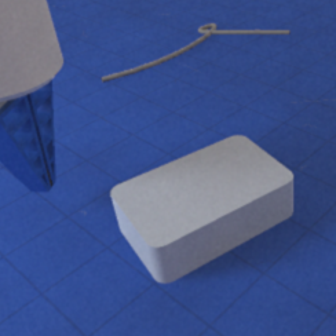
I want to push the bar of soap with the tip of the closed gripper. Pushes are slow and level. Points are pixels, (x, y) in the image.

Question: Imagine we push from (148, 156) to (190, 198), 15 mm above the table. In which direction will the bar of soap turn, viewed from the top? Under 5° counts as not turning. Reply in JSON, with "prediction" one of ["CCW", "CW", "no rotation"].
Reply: {"prediction": "CCW"}
